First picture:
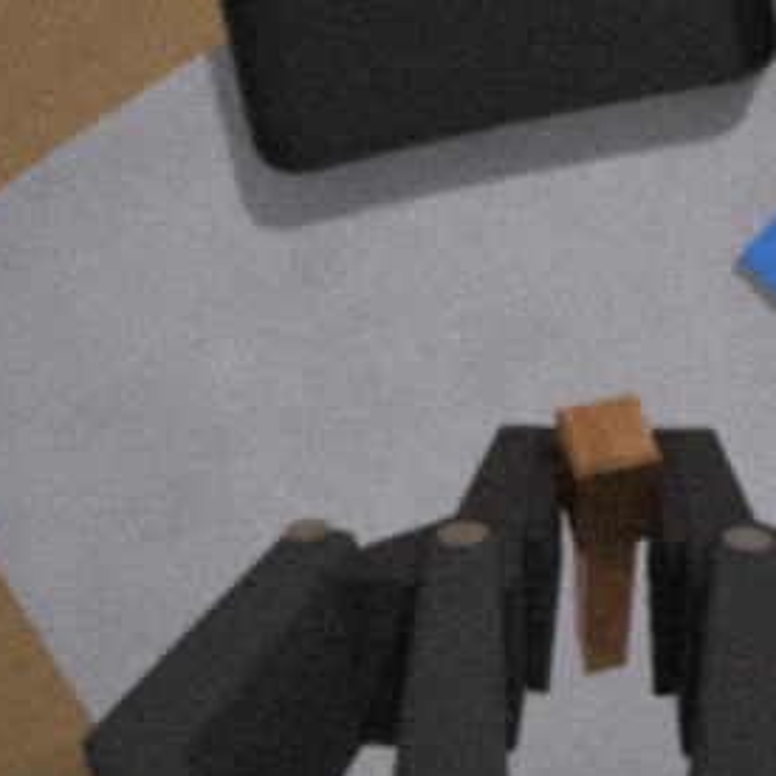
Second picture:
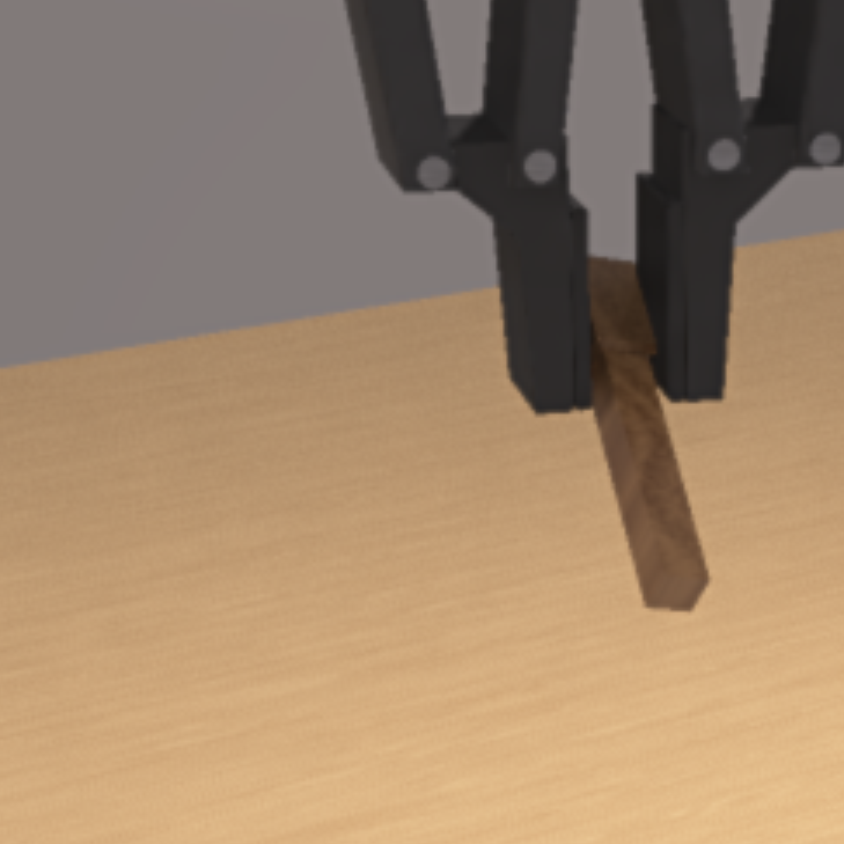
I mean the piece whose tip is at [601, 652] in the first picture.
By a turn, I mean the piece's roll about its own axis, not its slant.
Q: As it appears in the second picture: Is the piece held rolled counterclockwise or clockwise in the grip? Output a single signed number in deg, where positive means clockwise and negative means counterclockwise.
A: +15.8

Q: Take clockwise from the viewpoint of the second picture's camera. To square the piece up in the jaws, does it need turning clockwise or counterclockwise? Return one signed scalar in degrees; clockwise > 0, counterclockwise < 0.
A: -15.8

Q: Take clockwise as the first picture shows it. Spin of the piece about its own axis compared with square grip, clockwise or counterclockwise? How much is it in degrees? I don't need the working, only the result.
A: 15.8° counterclockwise
